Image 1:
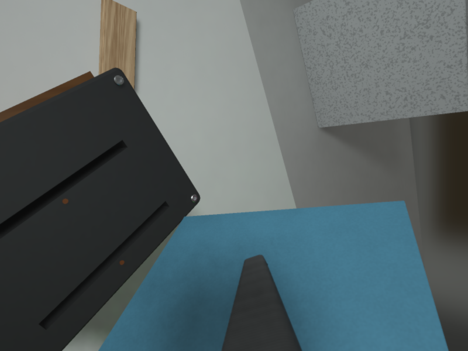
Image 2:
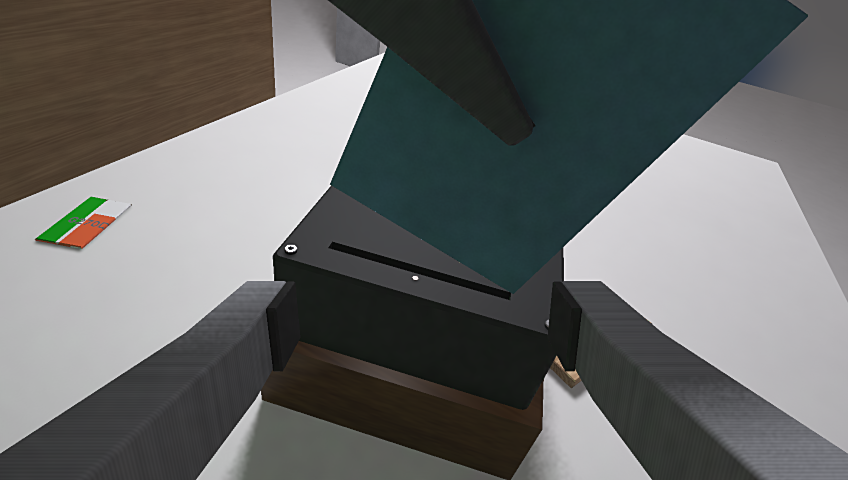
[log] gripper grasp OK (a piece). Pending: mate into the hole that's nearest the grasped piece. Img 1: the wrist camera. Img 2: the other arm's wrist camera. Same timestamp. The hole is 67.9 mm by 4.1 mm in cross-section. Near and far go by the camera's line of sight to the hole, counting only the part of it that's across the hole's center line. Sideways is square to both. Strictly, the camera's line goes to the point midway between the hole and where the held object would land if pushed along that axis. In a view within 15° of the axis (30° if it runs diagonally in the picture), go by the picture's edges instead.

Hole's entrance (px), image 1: (115, 255)
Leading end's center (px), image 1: (149, 277)
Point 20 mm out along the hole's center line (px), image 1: (136, 266)
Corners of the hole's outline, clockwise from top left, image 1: (38, 324), (165, 200), (169, 206), (46, 330)
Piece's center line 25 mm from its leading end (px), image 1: (200, 280)
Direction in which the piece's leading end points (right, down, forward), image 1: [-0.88, 0.14, 0.45]
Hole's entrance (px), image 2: (418, 270)
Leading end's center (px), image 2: (424, 237)
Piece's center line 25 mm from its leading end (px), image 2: (463, 182)
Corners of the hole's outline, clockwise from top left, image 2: (332, 241), (511, 292), (510, 300), (327, 248)
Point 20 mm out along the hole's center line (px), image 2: (427, 226)
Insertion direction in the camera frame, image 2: [-0.16, 0.77, 0.61]
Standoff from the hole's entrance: 21 mm
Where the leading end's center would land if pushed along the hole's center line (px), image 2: (415, 284)
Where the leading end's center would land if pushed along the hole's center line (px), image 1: (126, 264)
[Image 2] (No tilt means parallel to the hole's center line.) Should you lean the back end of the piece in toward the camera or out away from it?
away
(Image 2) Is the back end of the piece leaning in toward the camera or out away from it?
toward
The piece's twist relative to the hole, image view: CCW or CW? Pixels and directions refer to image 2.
CW
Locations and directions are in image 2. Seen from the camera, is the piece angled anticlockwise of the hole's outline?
No
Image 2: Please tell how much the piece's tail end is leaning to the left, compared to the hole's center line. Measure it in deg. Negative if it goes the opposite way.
-18
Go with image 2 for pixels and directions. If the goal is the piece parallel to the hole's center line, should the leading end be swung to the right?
Yes
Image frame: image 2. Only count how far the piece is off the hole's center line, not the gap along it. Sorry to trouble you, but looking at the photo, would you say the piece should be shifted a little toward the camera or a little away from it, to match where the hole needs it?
away
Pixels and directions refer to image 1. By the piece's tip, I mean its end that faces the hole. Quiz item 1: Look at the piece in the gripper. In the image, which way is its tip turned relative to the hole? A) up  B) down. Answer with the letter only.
B
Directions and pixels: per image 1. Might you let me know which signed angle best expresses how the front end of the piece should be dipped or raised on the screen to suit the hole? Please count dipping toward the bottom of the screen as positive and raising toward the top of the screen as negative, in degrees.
-16°
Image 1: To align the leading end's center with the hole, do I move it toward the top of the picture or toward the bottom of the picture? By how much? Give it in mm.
1 mm up
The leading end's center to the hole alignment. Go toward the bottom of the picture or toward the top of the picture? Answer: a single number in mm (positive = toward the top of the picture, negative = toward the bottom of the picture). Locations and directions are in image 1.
1
